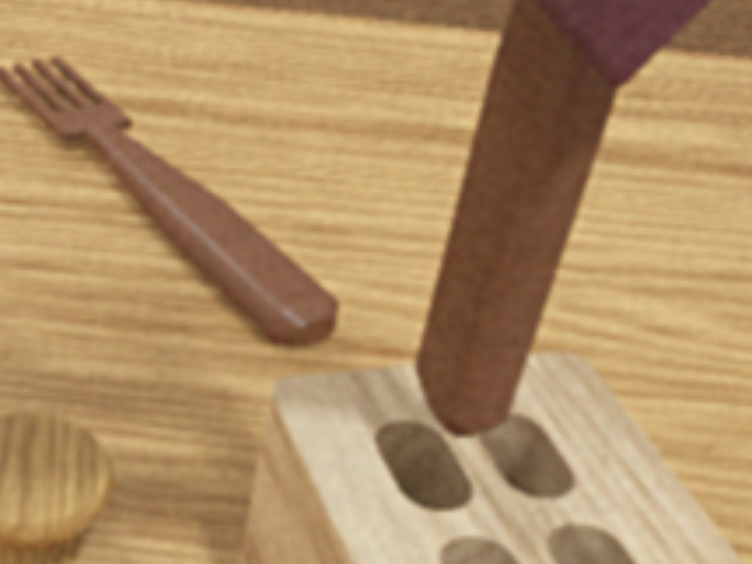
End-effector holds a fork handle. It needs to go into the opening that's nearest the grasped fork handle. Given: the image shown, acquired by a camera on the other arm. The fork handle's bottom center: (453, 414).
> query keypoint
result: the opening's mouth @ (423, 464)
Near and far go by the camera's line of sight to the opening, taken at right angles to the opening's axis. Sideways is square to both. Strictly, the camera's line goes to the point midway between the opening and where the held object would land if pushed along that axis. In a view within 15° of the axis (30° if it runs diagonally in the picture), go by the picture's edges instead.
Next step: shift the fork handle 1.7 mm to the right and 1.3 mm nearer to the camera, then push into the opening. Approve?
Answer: No. That move goes the wrong way. Swing the fork handle's back end 2 deg nearer to the camera, pivoting on its bottom. Move the fork handle 1.7 mm to the left and 1.3 mm nearer to the camera. Then push it straight in.

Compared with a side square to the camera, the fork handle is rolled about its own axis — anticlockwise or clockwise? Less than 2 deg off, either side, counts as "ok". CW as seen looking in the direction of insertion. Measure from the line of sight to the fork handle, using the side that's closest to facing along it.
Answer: anticlockwise
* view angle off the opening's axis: 51 deg
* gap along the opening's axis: 8.3 mm
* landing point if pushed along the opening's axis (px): (437, 462)
